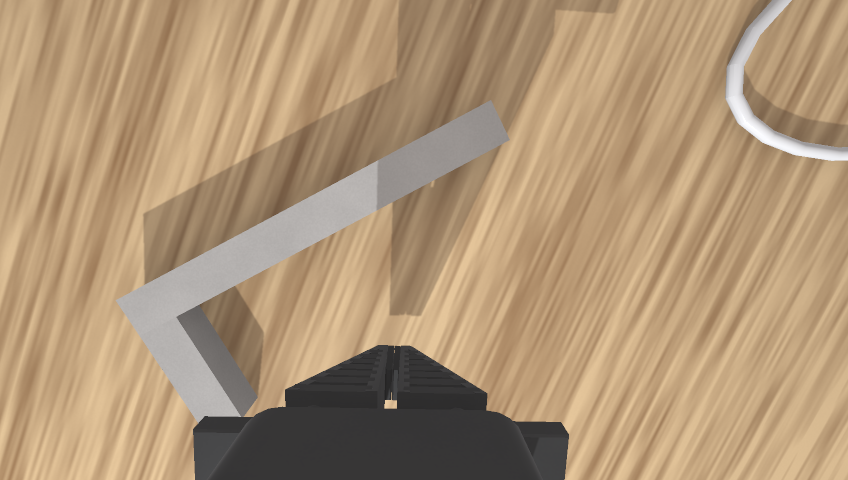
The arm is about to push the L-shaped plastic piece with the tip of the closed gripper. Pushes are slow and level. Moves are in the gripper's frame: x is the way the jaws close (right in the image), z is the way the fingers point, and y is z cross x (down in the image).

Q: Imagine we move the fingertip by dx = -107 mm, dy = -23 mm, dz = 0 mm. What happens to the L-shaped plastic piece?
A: It slides, and turns clockwise by about 20° (seen from above).
